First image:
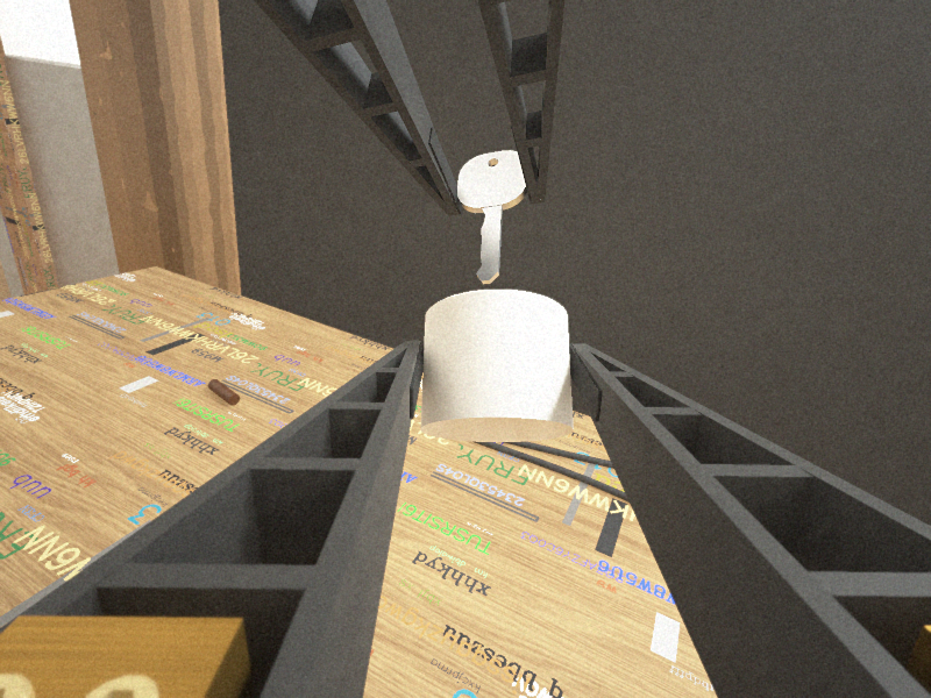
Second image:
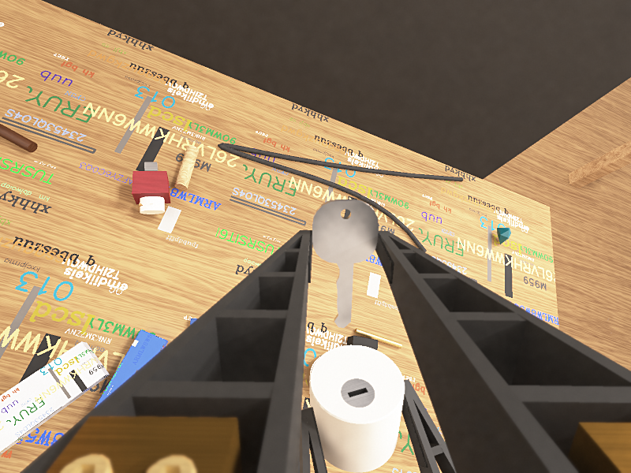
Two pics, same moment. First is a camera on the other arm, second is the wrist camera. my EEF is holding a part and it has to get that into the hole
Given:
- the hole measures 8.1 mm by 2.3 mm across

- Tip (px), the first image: (486, 282)
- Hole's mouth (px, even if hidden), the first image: (489, 309)
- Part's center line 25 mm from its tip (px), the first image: (490, 220)
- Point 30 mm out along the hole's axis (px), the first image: (489, 213)
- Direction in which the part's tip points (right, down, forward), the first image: [-0.07, 0.90, -0.43]
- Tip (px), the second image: (341, 326)
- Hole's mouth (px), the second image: (357, 392)
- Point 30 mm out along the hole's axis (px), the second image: (361, 336)
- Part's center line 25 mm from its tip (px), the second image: (343, 273)
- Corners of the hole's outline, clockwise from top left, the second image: (347, 392), (365, 387), (368, 392), (349, 397)
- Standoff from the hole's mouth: 17.9 mm
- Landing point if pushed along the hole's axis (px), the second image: (340, 356)
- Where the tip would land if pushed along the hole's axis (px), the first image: (486, 334)
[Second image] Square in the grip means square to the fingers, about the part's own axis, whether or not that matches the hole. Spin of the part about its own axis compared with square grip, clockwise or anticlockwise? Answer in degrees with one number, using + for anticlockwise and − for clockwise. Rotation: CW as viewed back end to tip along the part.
0
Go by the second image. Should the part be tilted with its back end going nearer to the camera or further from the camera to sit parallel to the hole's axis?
Nearer
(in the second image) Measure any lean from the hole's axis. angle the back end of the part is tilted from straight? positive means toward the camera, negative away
-8°
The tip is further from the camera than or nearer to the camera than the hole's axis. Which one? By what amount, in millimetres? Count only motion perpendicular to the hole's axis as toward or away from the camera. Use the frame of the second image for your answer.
18.0 mm further
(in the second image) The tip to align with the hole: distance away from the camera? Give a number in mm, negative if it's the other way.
-18.0
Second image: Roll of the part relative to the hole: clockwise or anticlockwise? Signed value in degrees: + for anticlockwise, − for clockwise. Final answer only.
-18
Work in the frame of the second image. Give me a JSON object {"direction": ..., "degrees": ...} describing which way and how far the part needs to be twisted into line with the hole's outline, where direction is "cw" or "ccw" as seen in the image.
{"direction": "ccw", "degrees": 18}
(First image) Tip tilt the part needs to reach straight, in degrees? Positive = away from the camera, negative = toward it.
+7°
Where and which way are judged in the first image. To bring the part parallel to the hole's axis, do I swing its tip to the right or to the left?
Right
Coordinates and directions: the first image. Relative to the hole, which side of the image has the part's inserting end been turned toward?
Left
